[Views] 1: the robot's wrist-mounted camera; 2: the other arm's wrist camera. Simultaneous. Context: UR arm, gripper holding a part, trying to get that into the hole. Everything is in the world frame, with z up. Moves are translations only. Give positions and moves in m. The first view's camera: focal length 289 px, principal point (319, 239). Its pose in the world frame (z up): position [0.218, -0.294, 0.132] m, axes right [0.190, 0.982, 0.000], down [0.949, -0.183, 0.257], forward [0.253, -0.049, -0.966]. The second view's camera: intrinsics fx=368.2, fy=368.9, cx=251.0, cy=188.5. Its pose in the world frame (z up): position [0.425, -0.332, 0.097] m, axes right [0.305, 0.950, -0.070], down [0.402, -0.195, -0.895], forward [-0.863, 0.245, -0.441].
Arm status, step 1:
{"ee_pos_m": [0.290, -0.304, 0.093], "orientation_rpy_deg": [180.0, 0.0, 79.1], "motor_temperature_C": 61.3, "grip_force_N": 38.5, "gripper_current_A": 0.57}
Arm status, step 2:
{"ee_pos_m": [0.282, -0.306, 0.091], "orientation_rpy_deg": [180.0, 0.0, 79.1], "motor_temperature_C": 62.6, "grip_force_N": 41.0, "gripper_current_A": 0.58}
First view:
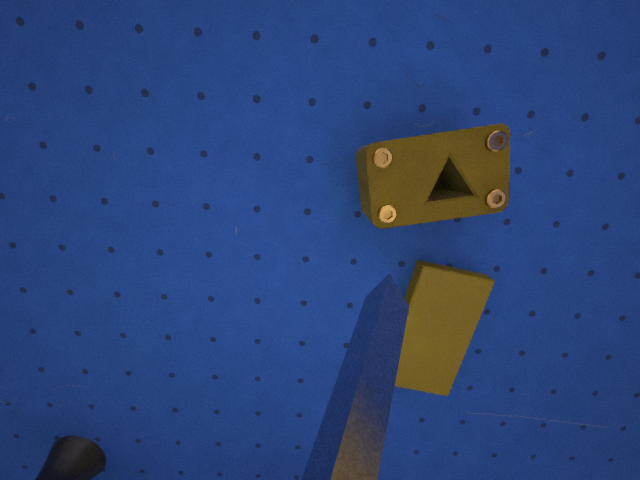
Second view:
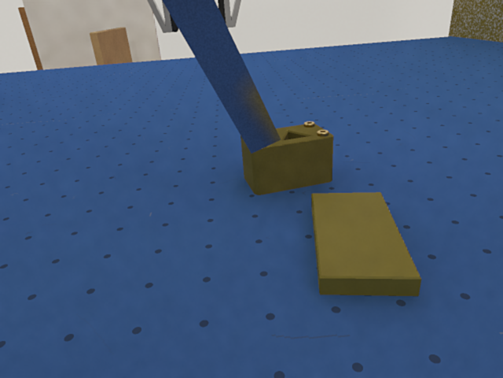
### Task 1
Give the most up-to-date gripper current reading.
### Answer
0.58 A
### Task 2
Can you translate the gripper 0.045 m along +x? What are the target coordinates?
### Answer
[0.327, -0.306, 0.091]
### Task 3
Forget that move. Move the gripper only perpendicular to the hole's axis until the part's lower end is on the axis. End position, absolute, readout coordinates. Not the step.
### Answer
[0.251, -0.277, 0.091]
